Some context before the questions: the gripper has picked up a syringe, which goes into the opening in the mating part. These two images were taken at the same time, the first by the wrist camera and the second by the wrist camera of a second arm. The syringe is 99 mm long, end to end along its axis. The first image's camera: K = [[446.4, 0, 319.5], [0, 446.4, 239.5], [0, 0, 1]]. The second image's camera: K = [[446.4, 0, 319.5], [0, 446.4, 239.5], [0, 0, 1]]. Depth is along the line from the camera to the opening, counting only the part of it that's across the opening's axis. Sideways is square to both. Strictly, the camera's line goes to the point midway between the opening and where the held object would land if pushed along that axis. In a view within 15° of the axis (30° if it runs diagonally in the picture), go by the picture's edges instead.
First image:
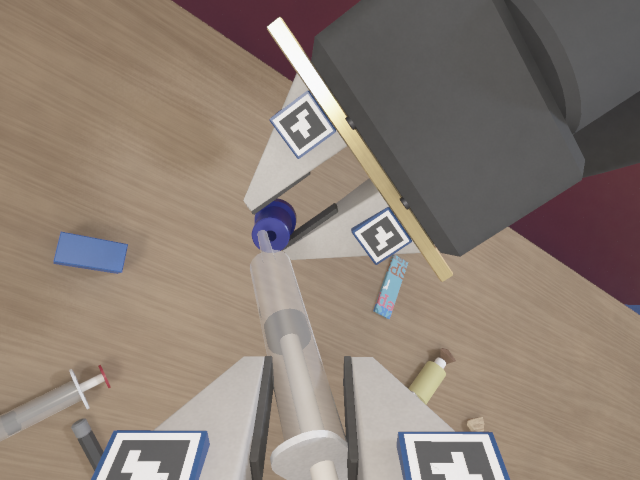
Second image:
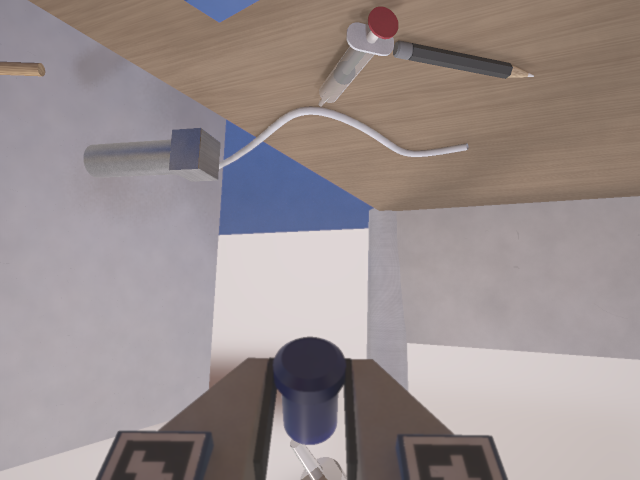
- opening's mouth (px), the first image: (270, 236)
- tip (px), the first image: (262, 233)
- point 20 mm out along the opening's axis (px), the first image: (263, 256)
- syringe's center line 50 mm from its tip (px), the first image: (290, 343)
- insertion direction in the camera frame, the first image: [0.01, -0.35, 0.94]
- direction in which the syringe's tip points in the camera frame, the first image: [-0.25, -0.60, 0.76]
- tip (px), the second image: (295, 442)
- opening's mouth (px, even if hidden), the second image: (310, 421)
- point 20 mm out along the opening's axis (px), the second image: (311, 465)
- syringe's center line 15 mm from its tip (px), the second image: (316, 473)
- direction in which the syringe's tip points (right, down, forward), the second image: [-0.39, -0.80, -0.45]
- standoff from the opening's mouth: 8 mm
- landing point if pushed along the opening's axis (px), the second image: (294, 423)
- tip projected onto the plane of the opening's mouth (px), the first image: (265, 226)
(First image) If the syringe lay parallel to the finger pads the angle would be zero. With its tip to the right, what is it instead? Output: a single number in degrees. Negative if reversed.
-15
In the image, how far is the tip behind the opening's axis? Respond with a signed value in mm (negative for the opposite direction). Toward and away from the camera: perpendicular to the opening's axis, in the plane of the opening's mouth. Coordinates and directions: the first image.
-3
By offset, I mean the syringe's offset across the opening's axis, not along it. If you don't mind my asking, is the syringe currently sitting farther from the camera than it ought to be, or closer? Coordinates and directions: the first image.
closer
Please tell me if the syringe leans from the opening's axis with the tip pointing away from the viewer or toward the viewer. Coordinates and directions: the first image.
toward
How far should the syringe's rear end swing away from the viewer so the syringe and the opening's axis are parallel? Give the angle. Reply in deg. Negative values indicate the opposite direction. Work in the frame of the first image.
-11
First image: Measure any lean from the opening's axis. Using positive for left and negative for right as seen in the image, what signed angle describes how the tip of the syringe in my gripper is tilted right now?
20°
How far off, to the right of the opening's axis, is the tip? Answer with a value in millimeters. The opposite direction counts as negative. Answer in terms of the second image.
-4
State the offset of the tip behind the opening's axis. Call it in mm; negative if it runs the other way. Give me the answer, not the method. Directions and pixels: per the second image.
0
